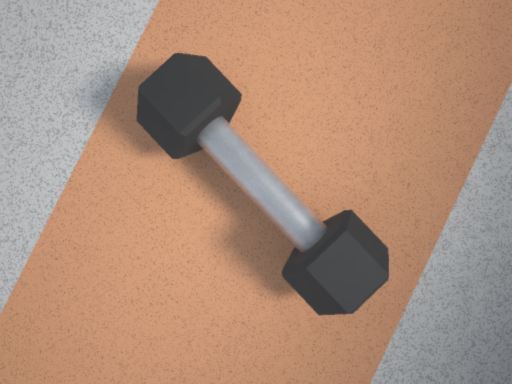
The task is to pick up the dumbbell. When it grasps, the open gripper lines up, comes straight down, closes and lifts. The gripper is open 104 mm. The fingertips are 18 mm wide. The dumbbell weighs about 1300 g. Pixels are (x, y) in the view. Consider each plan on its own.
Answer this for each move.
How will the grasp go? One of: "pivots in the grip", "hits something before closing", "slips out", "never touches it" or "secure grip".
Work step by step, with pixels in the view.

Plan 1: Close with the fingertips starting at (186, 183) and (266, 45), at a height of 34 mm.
Way in: clear.
The fingers overlap it by 21 mm from their tips.
They meet a corner or a slope.
That's too steep for friction to hold.
Answer: slips out

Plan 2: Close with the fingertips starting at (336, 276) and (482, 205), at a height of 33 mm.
Way in: a finger hits the dumbbell at (352, 299).
Answer: hits something before closing
